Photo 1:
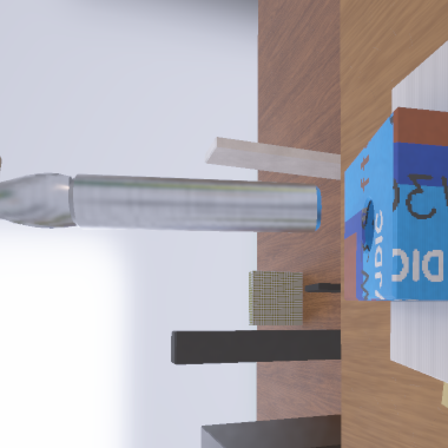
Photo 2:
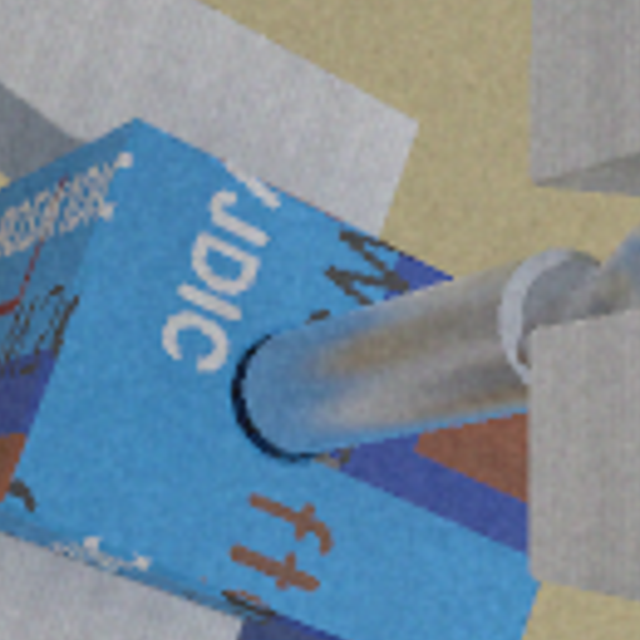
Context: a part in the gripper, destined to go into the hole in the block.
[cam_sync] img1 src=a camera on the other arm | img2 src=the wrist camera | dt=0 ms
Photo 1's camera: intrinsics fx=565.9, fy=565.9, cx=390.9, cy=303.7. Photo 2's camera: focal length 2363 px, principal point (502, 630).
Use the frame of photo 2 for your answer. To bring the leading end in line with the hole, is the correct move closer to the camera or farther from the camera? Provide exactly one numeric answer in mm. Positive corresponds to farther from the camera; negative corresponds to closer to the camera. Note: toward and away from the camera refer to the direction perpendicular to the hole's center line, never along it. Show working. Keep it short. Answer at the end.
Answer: Photo 2: leading end at (297, 393), hole at (295, 395)
Photo 1: leading end at (318, 208), hole at (367, 225)
Let g be the gap along the axis, d the offset away from photo 2's camera, and s the offset downward in photo 2
s ≈ -0.1 mm
In photo 2 it looks 0.1 mm out along the axis: 0.4 g + 0.92 d = 0.1
In photo 1 it looks 6.1 mm out along the axis: 0.98 g + 0.16 d + 0.14 s = 6.1
Solving: g = 6.7 mm, d = -2.8 mm
=> 2.8
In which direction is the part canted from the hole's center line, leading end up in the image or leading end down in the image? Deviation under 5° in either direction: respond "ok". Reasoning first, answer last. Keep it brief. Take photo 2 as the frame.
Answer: Leading end at (297, 393)
20 mm back along its center line: (493, 344)
If it were straight, that would be at (493, 356)
The difference has a component of 12.6 px up in the image
At about 24.8 px/mm, that's 12.6 / 24.8 = 0.5 mm
Its back end leans asin(0.5 / 20) = 1° that way, so its leading end points down in the image
=> ok
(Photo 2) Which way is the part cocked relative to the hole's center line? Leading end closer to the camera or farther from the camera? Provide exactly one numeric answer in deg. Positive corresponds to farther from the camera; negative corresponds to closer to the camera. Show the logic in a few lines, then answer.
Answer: If it were straight, the part would be seen about 24° from end-on
It's seen about 24° from end-on
Its back end leans 24 - 24 = 0°
=> 0
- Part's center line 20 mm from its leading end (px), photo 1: (140, 203)
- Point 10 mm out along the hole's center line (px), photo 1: (289, 221)
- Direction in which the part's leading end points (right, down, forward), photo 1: [0.96, -0.02, 0.27]
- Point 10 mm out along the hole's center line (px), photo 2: (378, 380)
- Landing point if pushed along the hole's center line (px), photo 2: (244, 403)
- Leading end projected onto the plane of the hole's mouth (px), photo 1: (372, 211)
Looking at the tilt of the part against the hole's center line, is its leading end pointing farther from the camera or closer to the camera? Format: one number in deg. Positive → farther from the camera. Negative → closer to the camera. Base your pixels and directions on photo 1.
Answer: 1
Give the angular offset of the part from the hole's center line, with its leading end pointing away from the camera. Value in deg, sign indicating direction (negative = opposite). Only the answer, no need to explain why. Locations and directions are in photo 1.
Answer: 1
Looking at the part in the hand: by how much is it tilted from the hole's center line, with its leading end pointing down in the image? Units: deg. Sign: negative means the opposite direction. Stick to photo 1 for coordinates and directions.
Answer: -1
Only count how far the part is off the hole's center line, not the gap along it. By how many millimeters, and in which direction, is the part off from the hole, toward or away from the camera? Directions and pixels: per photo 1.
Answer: 2.2 mm toward the camera
